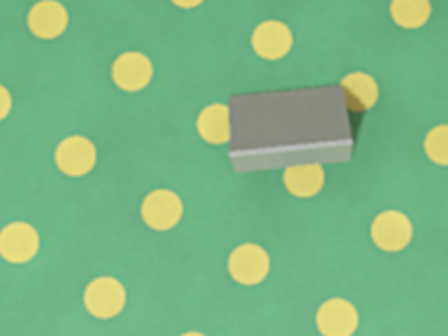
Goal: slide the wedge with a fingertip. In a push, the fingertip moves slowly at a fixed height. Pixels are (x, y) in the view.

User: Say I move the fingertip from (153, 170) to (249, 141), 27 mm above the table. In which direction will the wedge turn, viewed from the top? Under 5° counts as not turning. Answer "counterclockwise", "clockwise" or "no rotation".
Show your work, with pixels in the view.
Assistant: In the view, it goes mostly right.
The center of mass is at (289, 133).
The push's line passes through the center of mass.
Pushing right, through the center of mass, slides it with almost no turn.
Answer: no rotation
